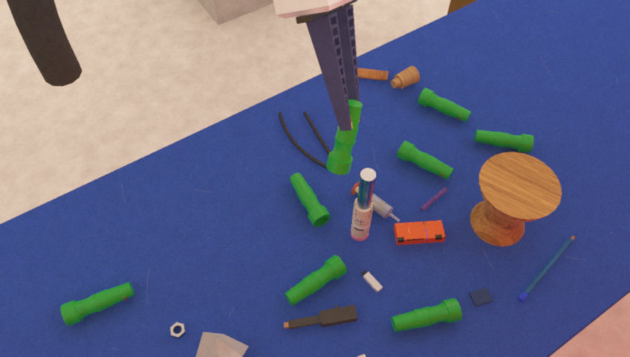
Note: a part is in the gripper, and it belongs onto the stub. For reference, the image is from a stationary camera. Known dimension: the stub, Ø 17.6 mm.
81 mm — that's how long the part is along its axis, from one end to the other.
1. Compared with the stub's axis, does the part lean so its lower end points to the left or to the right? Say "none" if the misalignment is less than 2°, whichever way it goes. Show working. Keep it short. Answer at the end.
Lower end at [337, 168]
50 mm back along its center line: [347, 129]
If it were straight, that would be at [339, 140]
The difference has a component of 6.4 px to the right
At about 0.95 px/mm, that's 6.4 / 0.95 = 6.7 mm
Its tail end leans asin(6.7 / 50) = 8° that way, so its lower end points to the left
Answer: left
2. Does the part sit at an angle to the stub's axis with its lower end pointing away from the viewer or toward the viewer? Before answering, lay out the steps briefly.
Lower end at [337, 168]
50 mm back along its center line: [347, 129]
If it were straight, that would be at [339, 140]
The difference has a component of 14.8 px away from the viewer
At about 0.74 px/mm, that's 14.8 / 0.74 = 20.0 mm
Its tail end leans asin(20.0 / 50) = 24° that way, so its lower end points toward the viewer
Answer: toward
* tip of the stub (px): [368, 174]
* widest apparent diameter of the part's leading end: 24 px
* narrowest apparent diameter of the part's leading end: 12 px
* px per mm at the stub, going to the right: 0.9
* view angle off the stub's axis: 35°
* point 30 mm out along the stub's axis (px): [370, 158]
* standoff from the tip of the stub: 6.5 mm
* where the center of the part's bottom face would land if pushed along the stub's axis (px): [337, 171]
